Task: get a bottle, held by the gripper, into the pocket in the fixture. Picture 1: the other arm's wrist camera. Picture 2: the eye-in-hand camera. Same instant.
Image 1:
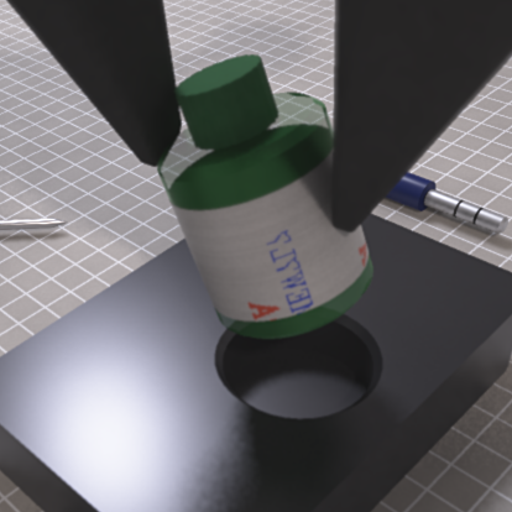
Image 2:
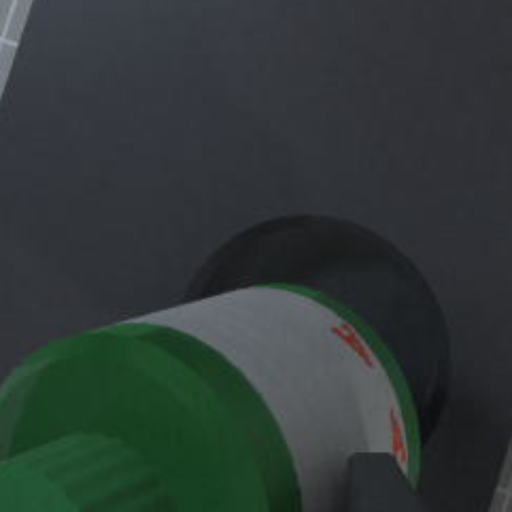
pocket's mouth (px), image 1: [297, 356]
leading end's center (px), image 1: [295, 295]
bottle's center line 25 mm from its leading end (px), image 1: [262, 202]
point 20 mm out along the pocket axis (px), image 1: [300, 297]
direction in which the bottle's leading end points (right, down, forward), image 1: [0.37, 0.80, 0.47]
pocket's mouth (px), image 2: [309, 356]
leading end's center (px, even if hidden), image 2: [291, 426]
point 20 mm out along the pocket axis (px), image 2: [293, 388]
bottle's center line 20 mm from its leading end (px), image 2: [214, 467]
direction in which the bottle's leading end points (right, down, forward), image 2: [0.46, 0.08, 0.88]
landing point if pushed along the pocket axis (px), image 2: [310, 383]
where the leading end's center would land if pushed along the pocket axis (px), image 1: [292, 366]
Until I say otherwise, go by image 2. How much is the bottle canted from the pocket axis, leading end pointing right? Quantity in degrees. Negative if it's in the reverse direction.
20
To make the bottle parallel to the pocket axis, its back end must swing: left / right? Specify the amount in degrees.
20 deg right
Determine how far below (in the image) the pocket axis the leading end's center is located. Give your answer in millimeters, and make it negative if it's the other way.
4.0
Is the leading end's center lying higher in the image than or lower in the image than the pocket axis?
lower
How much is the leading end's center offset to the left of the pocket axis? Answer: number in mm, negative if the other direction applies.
-0.2
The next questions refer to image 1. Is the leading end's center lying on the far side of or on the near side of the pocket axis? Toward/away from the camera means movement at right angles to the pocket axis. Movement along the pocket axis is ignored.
near side
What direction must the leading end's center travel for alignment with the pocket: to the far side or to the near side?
far side
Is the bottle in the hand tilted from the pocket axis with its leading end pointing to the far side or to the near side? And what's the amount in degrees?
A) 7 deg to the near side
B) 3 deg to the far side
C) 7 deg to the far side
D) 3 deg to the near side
A
